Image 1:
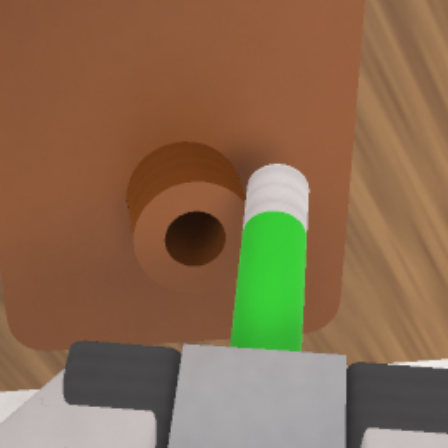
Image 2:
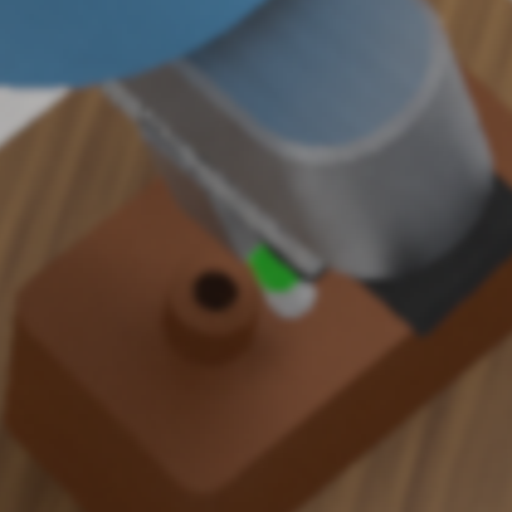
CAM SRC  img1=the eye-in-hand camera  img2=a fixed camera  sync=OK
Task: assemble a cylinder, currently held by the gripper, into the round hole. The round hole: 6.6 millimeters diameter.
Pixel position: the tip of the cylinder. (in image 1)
(278, 189)
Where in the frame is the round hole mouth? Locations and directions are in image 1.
(195, 239)
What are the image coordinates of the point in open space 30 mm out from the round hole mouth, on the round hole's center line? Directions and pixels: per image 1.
(235, 400)
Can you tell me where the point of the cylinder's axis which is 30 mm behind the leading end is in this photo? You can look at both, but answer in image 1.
(261, 406)
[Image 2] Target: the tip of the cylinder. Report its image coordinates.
(292, 295)
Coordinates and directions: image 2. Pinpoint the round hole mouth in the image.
(215, 290)
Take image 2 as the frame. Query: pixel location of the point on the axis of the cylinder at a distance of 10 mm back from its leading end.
(276, 264)
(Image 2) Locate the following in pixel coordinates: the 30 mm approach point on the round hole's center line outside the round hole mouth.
(233, 193)
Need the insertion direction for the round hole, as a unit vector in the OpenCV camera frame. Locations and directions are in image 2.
[0.01, 0.41, 0.91]
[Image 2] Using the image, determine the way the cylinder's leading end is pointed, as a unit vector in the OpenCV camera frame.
[0.32, 0.41, 0.86]
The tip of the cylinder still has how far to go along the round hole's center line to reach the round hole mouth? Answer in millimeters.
3 mm
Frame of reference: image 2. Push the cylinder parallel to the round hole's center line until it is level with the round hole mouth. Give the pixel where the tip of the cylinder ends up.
(290, 303)
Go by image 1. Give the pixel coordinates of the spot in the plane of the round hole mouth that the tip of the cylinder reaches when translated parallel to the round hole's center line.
(273, 179)
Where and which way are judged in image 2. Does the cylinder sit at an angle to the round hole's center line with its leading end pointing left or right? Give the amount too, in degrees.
right, 17.5°
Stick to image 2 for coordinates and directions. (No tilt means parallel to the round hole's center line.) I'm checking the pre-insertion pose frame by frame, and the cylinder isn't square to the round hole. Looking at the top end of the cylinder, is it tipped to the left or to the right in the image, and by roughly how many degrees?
To the left, about 17.5°
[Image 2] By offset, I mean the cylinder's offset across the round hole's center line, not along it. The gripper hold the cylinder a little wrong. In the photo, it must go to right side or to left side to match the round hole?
Left side
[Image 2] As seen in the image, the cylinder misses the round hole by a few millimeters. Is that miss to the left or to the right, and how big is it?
To the right, 11 mm
